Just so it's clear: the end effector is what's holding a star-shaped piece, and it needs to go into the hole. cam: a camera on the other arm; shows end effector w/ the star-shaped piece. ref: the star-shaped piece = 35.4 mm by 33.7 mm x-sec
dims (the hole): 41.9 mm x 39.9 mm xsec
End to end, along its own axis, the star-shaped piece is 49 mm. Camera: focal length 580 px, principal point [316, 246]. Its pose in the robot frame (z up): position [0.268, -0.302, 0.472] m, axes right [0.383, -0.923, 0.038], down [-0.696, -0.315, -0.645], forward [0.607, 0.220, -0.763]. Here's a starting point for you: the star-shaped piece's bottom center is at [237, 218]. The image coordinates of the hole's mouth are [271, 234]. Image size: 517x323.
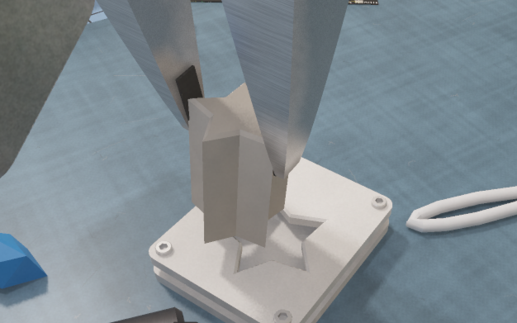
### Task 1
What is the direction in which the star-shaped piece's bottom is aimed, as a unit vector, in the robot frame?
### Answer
[-0.06, 0.08, -1.00]
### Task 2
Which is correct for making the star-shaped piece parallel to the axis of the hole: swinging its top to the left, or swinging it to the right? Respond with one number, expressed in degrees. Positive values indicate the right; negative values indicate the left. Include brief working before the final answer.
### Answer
Bottom at [237, 218]
30 mm back along its center line: [239, 157]
If it were straight, that would be at [231, 158]
The difference has a component of 8.3 px to the right
At about 2.95 px/mm, that's 8.3 / 2.95 = 2.8 mm
Its top leans asin(2.8 / 30) = 5° that way, so its bottom points to the left
Answer: -5
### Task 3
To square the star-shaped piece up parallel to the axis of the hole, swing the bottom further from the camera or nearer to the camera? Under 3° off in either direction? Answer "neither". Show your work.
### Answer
Bottom at [237, 218]
30 mm back along its center line: [239, 157]
If it were straight, that would be at [231, 158]
The difference has a component of 0.7 px further from the camera
At about 1.95 px/mm, that's 0.7 / 1.95 = 0.4 mm
Its top leans asin(0.4 / 30) = 1° that way, so its bottom points nearer to the camera
Answer: neither
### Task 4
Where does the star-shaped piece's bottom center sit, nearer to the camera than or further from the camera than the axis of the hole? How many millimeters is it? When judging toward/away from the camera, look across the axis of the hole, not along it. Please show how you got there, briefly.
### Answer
Bottom at [237, 218], hole at [271, 234]
Gap along the axis ≈ 7.9 mm
Pushed straight in, it lands at [238, 232]
Its miss has a component of 4.1 px further from the camera
Scale that way ≈ 1.91 px/mm
Offset = 4.1 / 1.91 = 2.1 mm
Answer: Further, 2.1 mm
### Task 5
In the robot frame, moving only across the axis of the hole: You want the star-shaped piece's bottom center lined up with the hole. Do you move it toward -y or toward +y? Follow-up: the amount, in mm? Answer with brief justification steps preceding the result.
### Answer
Move to the right ≈ 12.8 mm, along [0.49, -0.87, 0.00]
Move further from the camera ≈ -2.1 mm, along [0.87, 0.49, 0.00]
y: 12.8 × -0.87 + -2.1 × 0.49 = -12.2 mm
Answer: -y, 12.2 mm
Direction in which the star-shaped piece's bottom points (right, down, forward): [-0.13, 0.66, 0.74]
